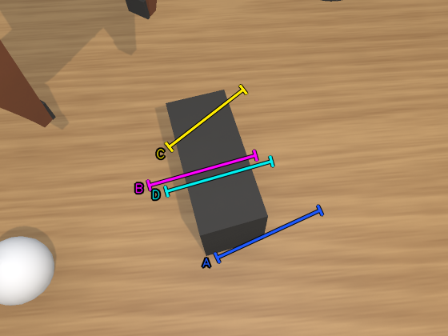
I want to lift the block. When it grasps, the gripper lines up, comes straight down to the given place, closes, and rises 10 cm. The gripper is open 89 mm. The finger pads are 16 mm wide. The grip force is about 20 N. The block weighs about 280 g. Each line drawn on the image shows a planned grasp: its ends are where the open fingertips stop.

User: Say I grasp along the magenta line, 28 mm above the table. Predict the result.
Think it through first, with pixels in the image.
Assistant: Open fingertips: (149, 185) and (255, 155)
Way in: clear.
The fingers overlap it by 29 mm from their tips.
Width at the pads: 47 mm
Once gripped, the pads press on it head-on.
Weight: about 280 g
Center of mass: (215, 172), 5 mm horizontally from the middle of where it's gripped
The pads can hold that.
Answer: It's held firmly, and lifts cleanly.
